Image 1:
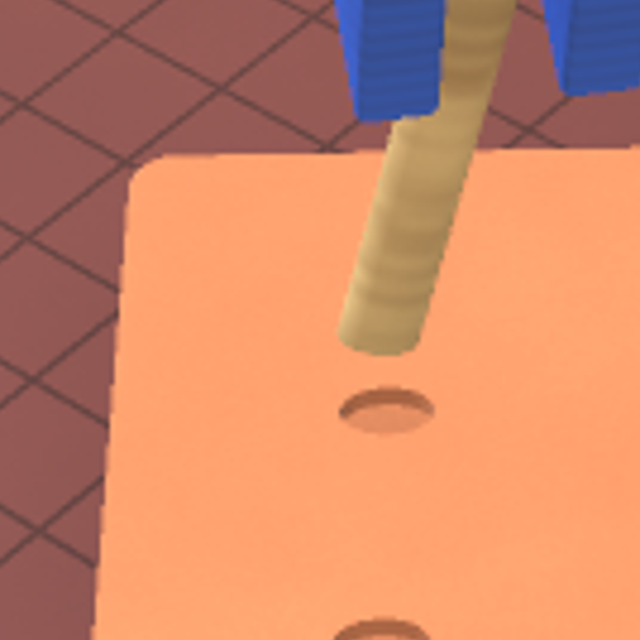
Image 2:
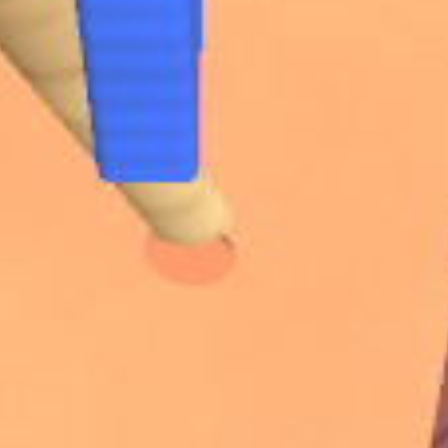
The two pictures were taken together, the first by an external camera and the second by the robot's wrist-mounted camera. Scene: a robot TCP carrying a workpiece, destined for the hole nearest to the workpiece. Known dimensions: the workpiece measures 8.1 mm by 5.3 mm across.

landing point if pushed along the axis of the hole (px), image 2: (195,249)
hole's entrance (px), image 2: (189,253)
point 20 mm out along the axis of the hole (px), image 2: (181,188)
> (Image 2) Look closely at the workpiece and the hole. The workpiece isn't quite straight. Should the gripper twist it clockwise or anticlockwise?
clockwise
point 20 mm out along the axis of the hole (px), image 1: (379,256)
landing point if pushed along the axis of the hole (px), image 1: (382,414)
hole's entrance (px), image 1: (387,411)
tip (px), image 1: (378,336)
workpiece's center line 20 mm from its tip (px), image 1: (421,181)
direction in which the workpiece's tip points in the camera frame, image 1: [-0.19, 0.69, 0.69]
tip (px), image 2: (191,217)
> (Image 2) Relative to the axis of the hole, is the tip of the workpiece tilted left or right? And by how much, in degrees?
13 degrees right
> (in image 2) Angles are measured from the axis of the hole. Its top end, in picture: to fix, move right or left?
right
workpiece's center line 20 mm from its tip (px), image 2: (128,136)
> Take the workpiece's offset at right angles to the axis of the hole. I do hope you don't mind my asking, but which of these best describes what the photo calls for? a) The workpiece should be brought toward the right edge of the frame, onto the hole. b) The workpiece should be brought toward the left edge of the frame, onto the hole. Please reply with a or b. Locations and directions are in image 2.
b
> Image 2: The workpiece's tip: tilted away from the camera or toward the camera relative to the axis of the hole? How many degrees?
4 degrees toward
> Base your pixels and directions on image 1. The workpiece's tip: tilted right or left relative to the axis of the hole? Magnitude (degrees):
14 degrees left
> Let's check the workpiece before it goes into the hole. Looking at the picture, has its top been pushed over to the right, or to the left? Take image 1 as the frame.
Right
